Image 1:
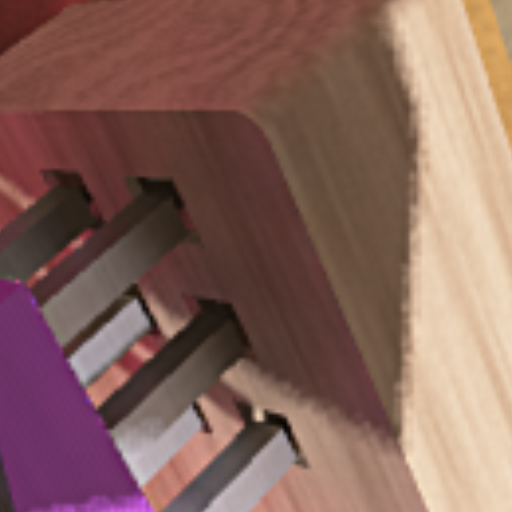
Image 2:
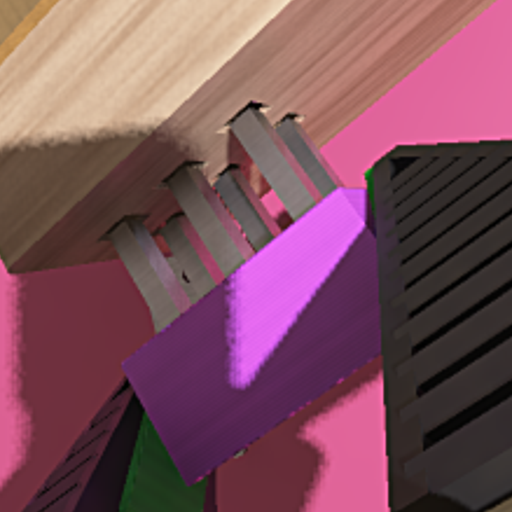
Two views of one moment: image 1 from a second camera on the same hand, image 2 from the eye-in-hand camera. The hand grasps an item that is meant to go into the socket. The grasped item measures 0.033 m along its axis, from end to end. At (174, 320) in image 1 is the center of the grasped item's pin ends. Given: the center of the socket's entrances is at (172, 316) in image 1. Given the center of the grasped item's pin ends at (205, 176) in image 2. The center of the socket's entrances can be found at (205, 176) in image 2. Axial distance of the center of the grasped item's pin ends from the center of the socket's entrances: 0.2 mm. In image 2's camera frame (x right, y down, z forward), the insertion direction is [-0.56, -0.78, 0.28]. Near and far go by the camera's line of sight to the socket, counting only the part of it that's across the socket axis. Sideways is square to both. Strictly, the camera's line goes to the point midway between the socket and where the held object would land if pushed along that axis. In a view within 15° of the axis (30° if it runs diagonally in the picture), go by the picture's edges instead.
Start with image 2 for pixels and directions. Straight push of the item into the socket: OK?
Yes. It's lined up and straight, so slide it straight in.
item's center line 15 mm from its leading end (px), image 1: (54, 432)
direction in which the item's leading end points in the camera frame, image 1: [0.72, -0.58, 0.38]
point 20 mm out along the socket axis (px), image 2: (281, 292)
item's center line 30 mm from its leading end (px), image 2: (324, 357)
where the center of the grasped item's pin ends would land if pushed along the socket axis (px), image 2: (205, 175)
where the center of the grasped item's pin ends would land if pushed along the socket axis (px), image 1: (176, 319)
